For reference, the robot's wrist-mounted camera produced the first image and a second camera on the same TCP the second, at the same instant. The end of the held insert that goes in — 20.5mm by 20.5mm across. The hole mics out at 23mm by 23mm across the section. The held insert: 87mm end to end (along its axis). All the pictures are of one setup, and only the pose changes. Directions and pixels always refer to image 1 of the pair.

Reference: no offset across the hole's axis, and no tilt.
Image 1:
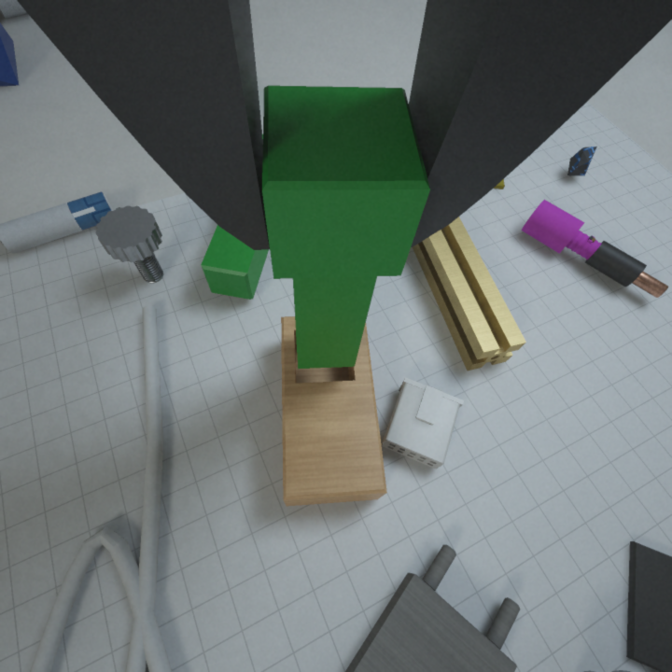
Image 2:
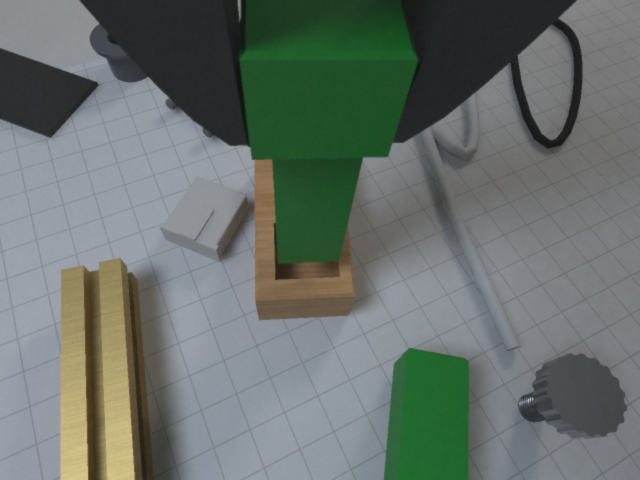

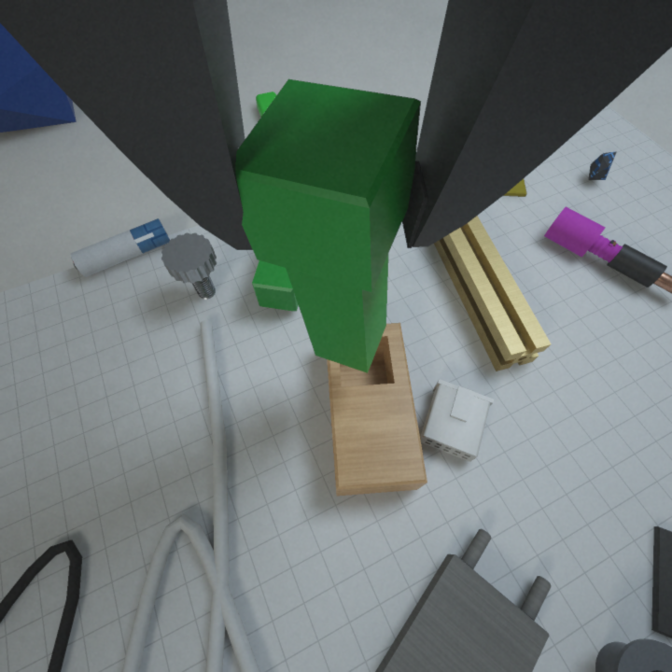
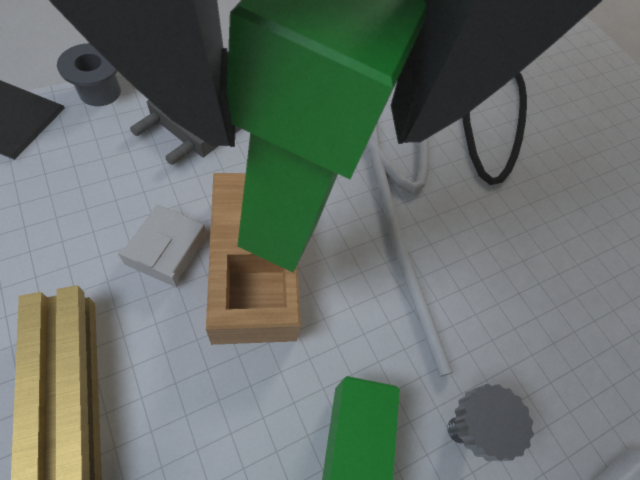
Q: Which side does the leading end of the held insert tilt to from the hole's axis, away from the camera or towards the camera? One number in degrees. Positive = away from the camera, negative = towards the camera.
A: 1
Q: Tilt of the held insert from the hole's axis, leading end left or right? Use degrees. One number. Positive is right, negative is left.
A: 5
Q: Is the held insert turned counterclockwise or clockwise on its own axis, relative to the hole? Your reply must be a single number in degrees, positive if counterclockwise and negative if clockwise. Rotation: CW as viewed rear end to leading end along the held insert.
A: -26
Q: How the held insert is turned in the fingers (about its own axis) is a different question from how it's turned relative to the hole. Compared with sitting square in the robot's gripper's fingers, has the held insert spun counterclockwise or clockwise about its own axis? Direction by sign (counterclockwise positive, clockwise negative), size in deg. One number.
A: -26
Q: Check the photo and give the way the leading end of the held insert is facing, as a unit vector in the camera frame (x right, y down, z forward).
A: [0.09, 0.46, 0.89]

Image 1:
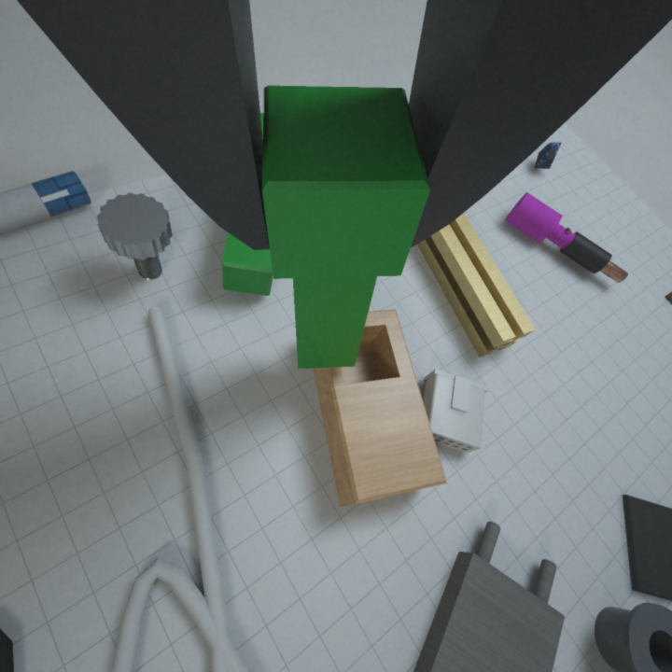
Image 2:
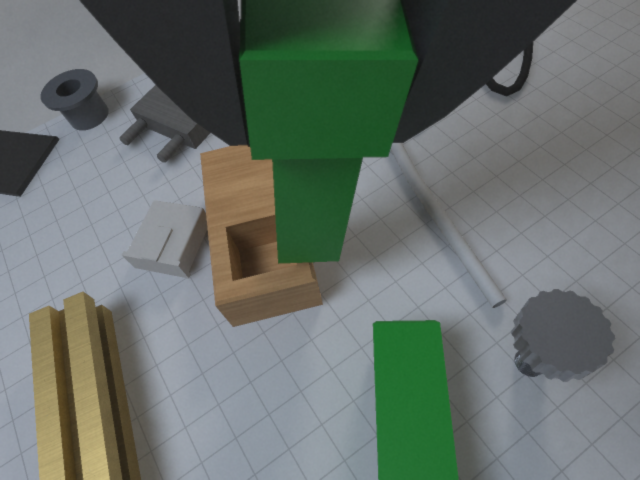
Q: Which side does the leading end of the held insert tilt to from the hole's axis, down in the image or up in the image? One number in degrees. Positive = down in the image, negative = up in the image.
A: 3
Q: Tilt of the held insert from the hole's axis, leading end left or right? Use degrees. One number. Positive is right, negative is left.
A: 10
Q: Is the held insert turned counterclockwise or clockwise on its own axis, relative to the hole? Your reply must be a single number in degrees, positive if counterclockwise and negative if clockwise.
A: -8
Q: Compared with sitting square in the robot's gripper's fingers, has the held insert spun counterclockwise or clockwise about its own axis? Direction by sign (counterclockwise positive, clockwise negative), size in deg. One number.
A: 0
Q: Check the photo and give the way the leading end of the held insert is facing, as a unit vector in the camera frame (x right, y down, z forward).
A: [-0.06, 0.47, 0.88]

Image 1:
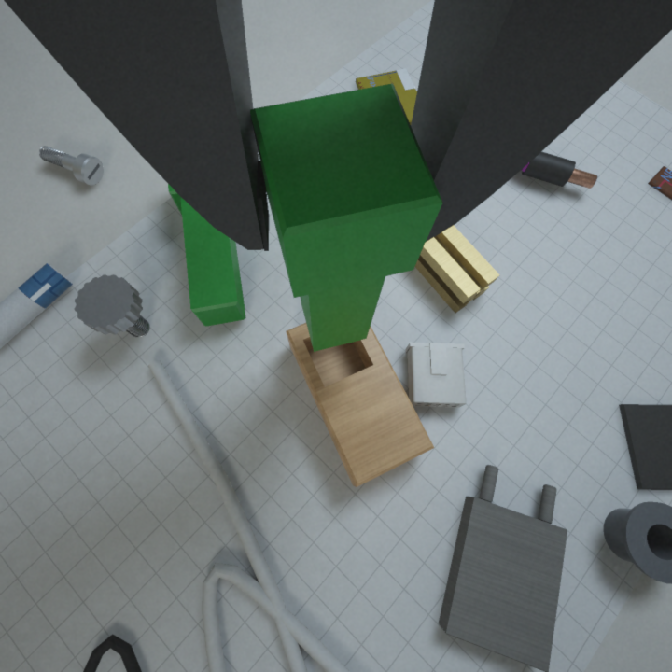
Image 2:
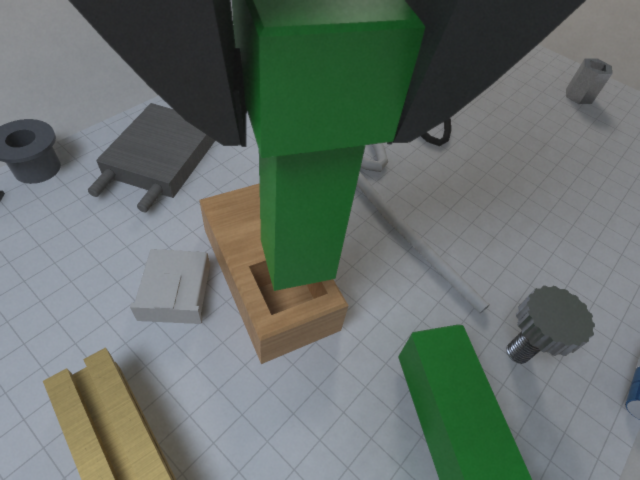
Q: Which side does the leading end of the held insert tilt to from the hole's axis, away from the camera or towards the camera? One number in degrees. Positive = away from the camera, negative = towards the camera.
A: 0
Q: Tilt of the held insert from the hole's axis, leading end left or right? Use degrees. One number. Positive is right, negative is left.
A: 0
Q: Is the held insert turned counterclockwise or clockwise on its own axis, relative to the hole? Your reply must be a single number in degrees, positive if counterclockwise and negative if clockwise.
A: -10
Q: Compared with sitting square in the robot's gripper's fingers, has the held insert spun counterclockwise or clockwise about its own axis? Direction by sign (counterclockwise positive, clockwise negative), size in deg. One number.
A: 12
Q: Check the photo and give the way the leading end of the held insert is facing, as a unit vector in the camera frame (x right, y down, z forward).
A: [-0.03, 0.32, 0.95]
